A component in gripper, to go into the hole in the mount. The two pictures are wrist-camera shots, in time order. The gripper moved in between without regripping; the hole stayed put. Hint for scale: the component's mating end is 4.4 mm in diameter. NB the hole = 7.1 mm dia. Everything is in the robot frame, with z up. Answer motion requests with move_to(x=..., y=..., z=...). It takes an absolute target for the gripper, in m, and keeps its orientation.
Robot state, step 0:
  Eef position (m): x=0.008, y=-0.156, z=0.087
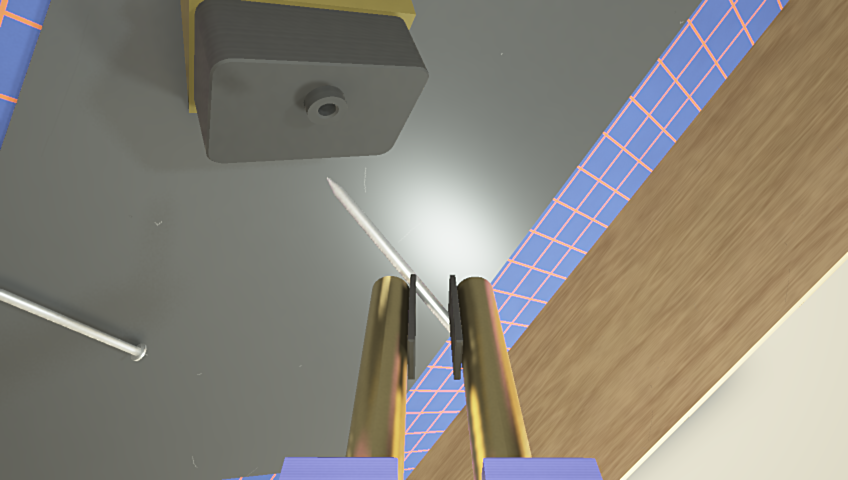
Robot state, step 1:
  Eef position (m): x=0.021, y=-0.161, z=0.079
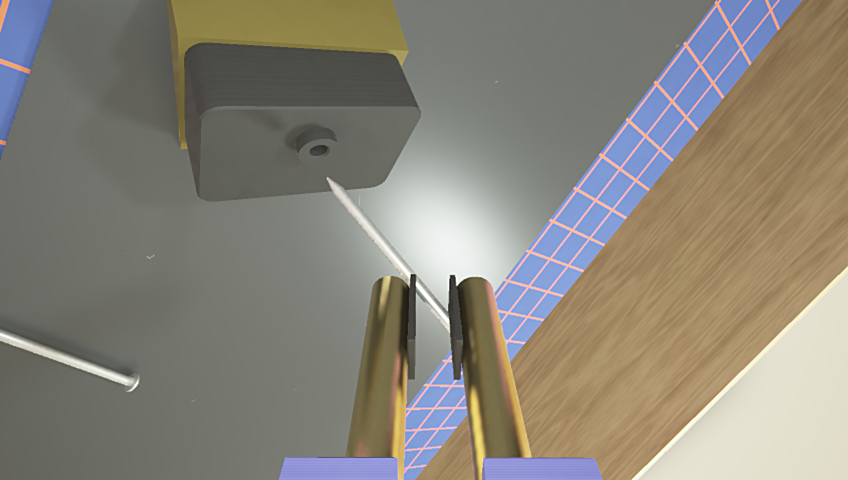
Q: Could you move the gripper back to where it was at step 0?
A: move_to(x=0.008, y=-0.156, z=0.087)
